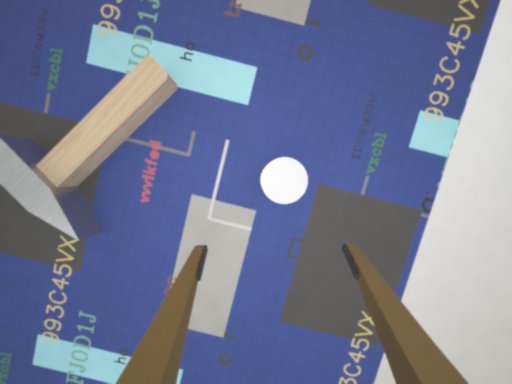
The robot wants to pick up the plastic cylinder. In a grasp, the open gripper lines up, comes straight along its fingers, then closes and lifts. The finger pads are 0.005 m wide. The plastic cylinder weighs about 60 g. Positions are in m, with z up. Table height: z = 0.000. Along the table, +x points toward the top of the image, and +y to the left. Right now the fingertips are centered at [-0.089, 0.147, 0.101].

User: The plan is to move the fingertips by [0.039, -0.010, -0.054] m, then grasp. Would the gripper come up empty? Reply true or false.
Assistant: false
